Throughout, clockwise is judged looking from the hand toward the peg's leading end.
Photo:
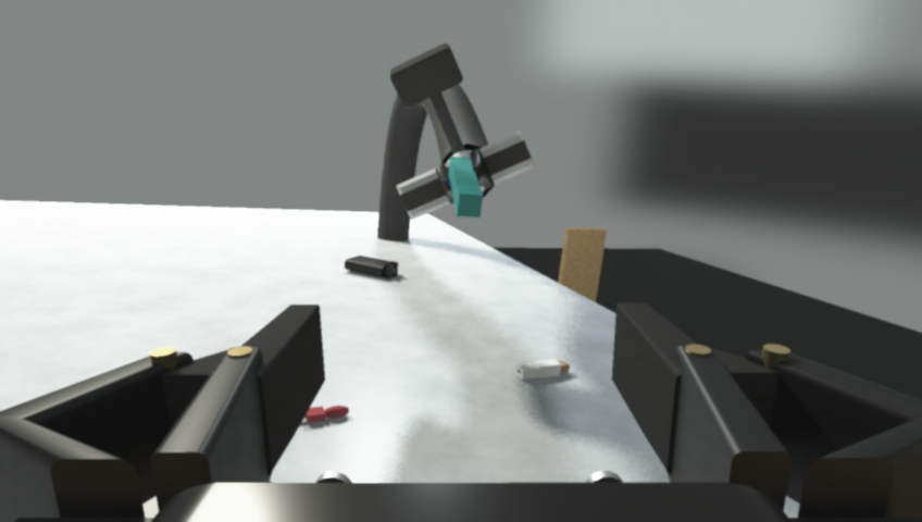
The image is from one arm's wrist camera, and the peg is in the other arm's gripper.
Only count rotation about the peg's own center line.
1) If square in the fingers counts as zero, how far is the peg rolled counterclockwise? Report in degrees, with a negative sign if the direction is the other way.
+29
